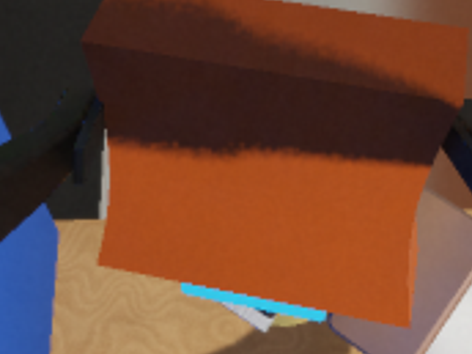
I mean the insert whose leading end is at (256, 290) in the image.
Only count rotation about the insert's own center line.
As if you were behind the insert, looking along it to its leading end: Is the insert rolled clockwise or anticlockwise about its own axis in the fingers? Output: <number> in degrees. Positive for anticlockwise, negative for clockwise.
-12
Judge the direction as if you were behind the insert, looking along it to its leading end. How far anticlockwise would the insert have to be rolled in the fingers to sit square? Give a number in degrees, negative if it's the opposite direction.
12
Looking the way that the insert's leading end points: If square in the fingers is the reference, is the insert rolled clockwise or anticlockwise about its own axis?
Clockwise
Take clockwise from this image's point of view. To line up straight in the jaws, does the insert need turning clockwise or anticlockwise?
Anticlockwise
